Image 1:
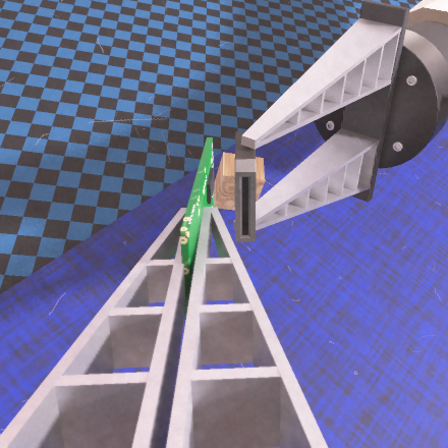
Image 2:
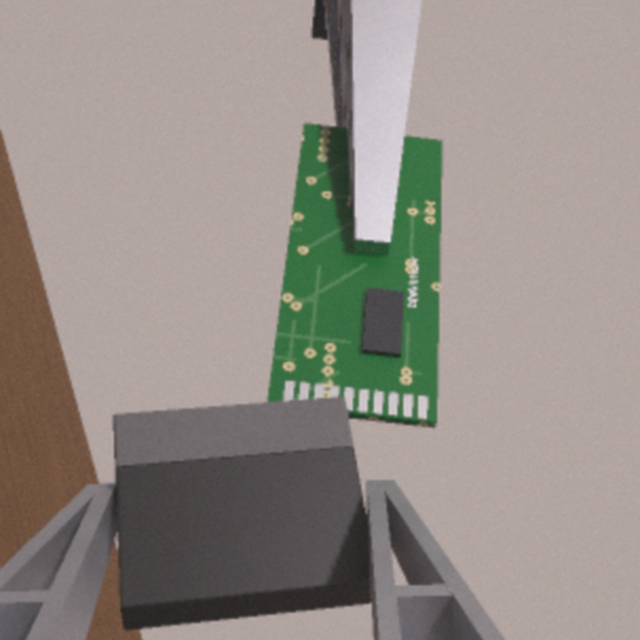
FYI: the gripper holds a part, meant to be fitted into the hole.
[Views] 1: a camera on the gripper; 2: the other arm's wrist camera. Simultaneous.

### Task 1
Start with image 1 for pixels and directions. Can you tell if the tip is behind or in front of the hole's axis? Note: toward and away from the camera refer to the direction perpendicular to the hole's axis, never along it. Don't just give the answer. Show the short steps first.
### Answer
Image 1: tip at (211, 174), hole at (245, 208)
Image 2: tip at (351, 416), hole at (230, 419)
Let g be the gap along the axis, d the offset away from image 1's camera, and s the offset to the right in image 1
s ≈ -10.6 mm
In image 1 it looks -9.8 mm out along the axis: 0.62 g + 0.78 d + 0.04 s = -9.8
In image 2 it looks -1.5 mm out along the axis: 0.85 g + 0.01 d + 0.52 s = -1.5
Solving: g = 4.9 mm, d = -15.9 mm
=> in front
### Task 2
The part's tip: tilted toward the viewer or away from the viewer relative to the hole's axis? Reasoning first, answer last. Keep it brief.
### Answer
Tip at (211, 174)
50 mm back along its center line: (190, 268)
If it were straight, that would be at (199, 310)
The difference has a component of 37.2 px toward the viewer
At about 3.44 px/mm, that's 37.2 / 3.44 = 10.8 mm
Its tail end leans asin(10.8 / 50) = 12° that way, so its tip points away from the viewer
=> away
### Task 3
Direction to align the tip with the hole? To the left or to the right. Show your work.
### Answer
Tip at (211, 174), hole at (245, 208)
Gap along the axis ≈ 5.1 mm
Pushed straight in, it lands at (211, 164)
Its miss has a component of 35.1 px to the left
Scale that way ≈ 3.3 px/mm
Offset = 35.1 / 3.3 = 10.6 mm
=> right
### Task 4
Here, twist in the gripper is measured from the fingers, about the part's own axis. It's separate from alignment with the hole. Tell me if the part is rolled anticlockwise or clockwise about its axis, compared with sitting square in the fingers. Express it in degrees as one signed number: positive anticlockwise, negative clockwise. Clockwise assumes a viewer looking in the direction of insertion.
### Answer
0
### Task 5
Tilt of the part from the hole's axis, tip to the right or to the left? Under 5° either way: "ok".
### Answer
ok
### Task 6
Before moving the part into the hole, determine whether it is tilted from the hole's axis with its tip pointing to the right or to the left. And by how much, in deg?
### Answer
2° right
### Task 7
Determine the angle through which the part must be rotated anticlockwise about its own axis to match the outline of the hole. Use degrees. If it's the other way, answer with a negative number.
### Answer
-1
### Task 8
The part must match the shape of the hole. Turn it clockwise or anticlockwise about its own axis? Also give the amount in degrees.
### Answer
1° clockwise
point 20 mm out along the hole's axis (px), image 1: (245, 252)
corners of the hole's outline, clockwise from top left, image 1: (242, 178), (248, 178), (248, 236), (242, 236)
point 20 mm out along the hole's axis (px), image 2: (216, 290)
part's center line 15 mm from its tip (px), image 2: (358, 328)
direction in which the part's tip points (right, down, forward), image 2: [-0.06, 0.77, -0.63]
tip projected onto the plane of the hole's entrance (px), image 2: (357, 449)
